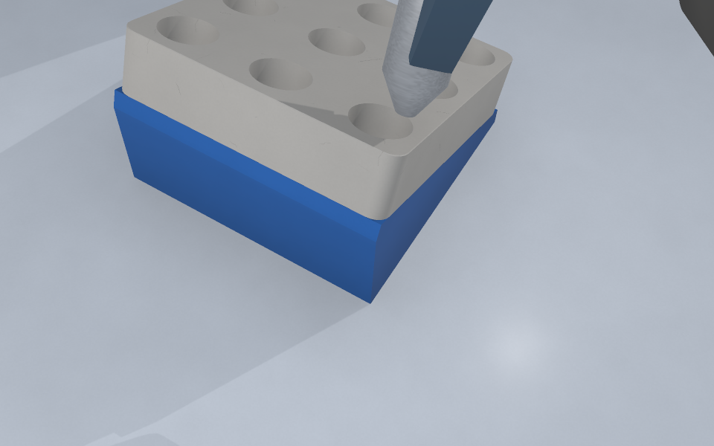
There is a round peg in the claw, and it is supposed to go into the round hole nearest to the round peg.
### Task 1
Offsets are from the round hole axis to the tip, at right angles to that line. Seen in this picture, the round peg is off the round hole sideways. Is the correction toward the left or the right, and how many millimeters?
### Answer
Toward the left, 8 mm
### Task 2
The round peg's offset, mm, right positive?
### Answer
8 mm
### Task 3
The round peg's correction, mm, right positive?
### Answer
-8 mm
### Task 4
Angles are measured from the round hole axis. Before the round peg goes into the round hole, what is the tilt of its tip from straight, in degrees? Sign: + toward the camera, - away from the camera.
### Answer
+2°
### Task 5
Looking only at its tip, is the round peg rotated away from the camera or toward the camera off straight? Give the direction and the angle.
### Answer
Toward the camera, 2°
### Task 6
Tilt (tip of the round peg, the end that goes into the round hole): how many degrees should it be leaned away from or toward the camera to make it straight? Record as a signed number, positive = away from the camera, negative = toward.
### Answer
2°
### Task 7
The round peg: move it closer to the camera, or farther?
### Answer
Farther
